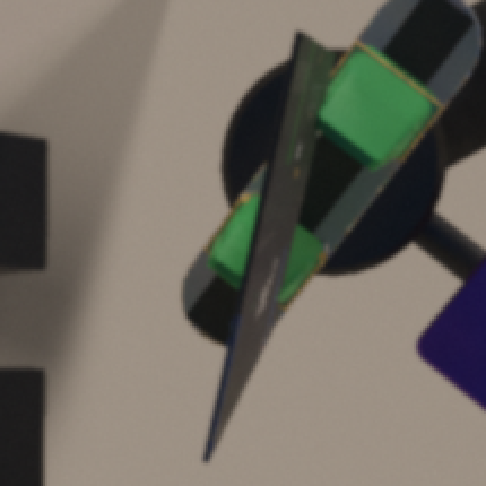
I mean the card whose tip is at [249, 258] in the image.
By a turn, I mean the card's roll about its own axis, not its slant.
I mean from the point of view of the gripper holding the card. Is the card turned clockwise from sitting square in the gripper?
Yes
